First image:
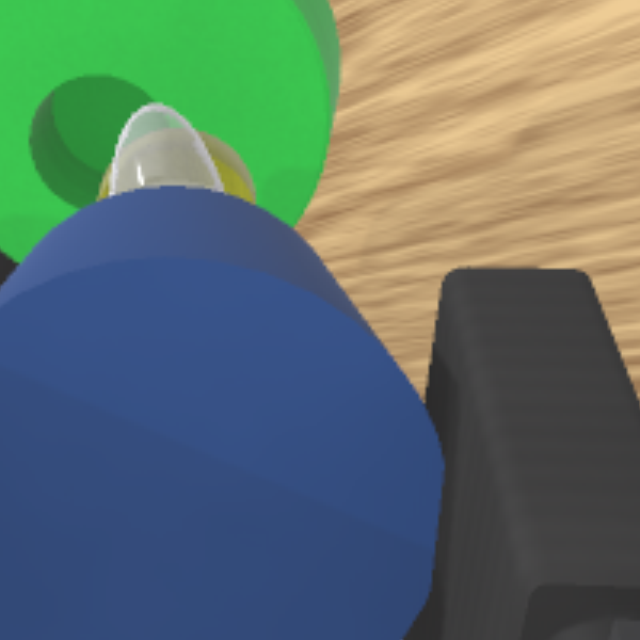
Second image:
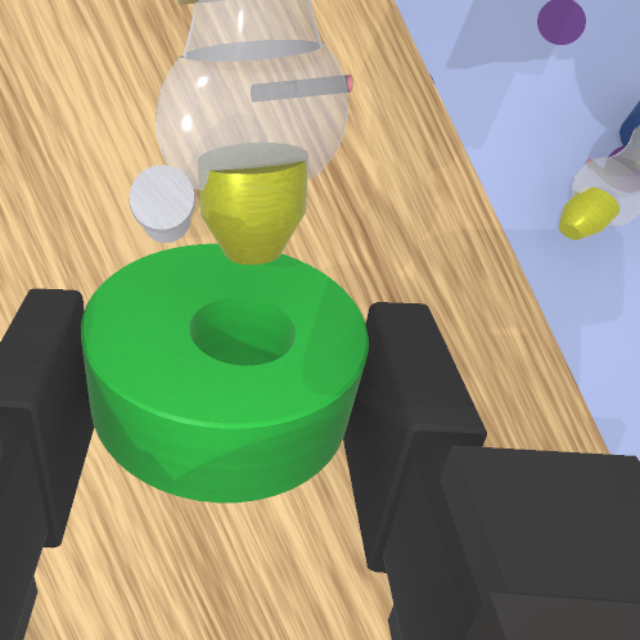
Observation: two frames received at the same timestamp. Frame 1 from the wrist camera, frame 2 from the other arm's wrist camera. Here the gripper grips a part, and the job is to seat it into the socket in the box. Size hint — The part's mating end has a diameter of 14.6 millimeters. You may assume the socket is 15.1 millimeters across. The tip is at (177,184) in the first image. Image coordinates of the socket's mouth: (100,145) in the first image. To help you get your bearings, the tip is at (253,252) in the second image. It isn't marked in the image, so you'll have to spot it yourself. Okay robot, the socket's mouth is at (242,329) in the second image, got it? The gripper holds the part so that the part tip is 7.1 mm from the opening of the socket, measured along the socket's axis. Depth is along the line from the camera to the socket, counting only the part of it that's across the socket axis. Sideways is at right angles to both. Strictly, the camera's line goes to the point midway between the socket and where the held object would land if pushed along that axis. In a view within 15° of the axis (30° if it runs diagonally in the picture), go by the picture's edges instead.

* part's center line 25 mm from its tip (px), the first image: (174,272)
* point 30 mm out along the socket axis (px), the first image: (31,270)
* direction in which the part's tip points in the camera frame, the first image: [0.11, -0.40, 0.91]
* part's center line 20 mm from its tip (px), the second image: (252,107)
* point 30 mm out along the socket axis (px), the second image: (263,118)
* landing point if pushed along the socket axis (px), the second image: (249,292)
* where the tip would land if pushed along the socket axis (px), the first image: (188,157)
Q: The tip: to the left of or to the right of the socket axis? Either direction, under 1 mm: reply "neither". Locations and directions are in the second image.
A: neither
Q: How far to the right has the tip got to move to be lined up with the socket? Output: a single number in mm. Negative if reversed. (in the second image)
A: 0
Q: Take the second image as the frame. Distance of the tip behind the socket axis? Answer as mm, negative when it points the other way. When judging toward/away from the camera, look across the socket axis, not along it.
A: 9
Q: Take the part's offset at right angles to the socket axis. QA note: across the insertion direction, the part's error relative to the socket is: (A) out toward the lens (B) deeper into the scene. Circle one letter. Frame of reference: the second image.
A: B
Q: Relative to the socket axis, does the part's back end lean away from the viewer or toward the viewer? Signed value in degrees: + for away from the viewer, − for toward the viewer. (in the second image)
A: 8
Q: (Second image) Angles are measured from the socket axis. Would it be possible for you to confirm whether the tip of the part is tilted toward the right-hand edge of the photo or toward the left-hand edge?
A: It is tilted toward the right-hand edge.
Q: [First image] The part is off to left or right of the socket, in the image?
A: Right
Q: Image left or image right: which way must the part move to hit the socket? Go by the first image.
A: Image left
